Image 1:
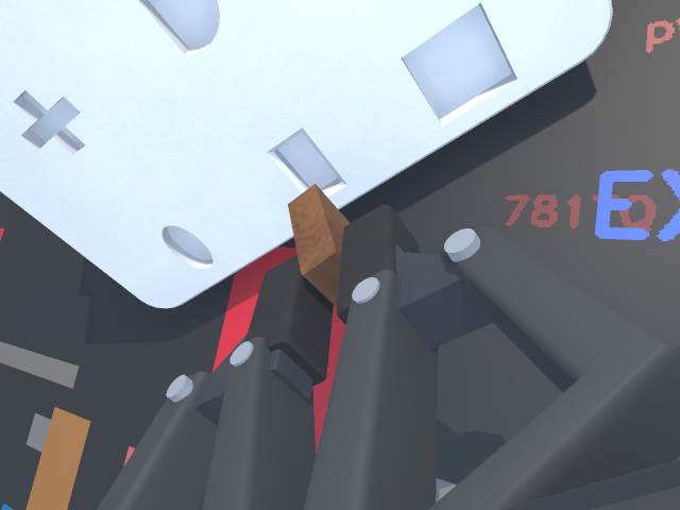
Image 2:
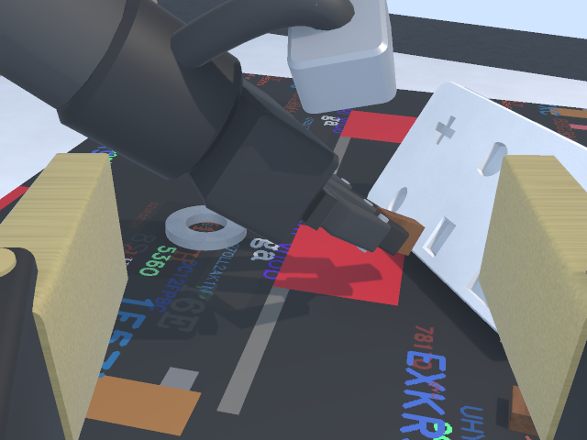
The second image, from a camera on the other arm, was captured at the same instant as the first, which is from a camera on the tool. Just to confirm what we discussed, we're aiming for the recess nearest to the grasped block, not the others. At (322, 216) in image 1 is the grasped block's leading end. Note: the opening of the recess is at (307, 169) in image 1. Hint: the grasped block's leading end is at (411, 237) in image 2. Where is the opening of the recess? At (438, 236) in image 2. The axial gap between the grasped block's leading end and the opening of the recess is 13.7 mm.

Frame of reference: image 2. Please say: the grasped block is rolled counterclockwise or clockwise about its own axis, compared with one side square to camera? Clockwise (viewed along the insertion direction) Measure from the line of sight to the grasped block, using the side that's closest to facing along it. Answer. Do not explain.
clockwise
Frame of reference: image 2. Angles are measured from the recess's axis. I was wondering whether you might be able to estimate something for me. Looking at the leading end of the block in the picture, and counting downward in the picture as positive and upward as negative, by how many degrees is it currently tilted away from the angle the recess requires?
-6°
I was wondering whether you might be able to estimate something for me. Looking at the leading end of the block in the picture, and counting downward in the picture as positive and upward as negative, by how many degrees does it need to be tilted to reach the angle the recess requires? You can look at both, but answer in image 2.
+6°
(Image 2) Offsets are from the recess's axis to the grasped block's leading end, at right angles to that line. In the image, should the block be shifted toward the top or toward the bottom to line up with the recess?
Toward the top
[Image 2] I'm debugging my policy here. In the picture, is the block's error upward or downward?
Downward
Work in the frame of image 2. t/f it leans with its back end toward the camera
true
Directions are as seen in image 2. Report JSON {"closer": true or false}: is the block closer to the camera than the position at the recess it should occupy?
{"closer": false}
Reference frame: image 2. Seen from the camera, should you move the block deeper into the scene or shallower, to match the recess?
Shallower
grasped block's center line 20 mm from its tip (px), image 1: (337, 266)
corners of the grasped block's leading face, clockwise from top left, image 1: (287, 203), (315, 182), (354, 227), (328, 246)
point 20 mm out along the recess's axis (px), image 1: (303, 211)
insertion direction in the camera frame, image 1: [-0.01, -0.60, 0.80]
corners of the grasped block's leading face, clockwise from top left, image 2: (415, 219), (425, 227), (408, 255), (398, 247)
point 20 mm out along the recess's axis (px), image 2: (410, 221)
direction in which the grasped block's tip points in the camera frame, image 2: [0.75, 0.22, 0.62]
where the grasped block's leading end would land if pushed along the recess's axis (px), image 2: (431, 247)
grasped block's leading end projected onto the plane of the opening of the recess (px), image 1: (323, 186)
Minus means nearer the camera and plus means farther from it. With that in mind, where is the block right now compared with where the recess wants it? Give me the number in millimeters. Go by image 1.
+4.7 mm
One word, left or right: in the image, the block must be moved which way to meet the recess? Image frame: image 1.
left
